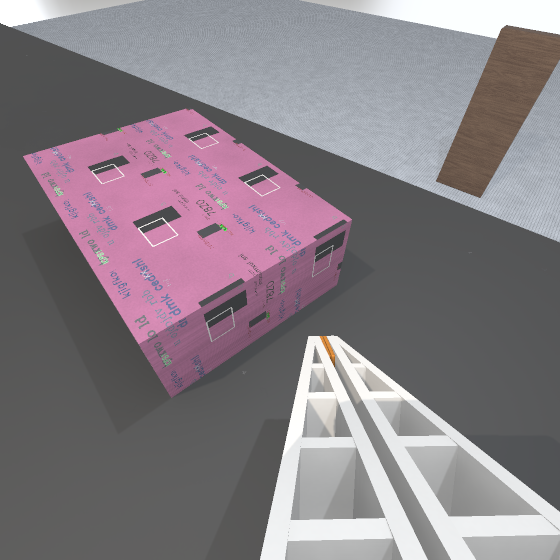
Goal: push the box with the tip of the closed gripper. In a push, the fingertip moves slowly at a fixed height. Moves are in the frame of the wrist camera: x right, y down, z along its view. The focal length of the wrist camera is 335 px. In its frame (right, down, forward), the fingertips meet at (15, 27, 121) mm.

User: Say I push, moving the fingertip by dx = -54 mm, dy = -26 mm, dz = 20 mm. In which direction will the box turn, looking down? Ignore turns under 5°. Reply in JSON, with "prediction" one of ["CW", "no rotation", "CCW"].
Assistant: {"prediction": "CW"}

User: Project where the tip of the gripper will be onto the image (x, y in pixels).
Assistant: (188, 284)

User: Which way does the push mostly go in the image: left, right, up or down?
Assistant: left

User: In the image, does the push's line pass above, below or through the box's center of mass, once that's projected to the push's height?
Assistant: Below it

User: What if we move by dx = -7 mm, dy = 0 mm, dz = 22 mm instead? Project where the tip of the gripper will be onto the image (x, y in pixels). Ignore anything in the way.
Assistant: (298, 344)

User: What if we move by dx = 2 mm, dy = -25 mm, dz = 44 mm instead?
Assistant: (314, 285)

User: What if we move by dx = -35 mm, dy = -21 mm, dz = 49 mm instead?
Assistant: (240, 291)

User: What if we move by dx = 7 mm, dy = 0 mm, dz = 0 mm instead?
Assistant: (340, 356)
